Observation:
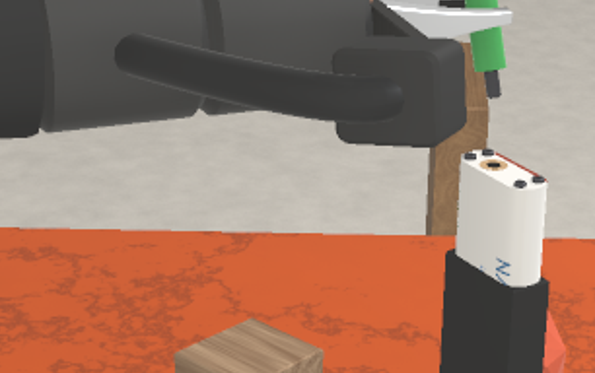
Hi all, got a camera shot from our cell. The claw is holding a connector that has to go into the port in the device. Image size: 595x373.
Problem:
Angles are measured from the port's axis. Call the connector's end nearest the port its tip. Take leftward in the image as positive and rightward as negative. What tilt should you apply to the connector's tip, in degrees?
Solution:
11.1°
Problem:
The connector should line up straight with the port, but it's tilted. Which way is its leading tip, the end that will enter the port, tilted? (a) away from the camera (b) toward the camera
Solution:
b
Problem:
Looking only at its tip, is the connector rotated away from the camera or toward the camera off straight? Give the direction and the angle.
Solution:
Toward the camera, 13.5°
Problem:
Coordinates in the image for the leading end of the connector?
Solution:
[494, 97]
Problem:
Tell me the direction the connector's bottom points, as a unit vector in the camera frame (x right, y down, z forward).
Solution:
[0.12, 0.98, 0.13]
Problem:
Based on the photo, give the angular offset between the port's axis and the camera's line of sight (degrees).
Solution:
67.6°
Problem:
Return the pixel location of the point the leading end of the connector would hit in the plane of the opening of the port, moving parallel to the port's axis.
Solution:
[490, 167]
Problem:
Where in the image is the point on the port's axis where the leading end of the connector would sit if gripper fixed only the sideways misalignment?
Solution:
[498, 96]
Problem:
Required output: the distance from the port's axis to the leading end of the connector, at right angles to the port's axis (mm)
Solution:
2.6 mm
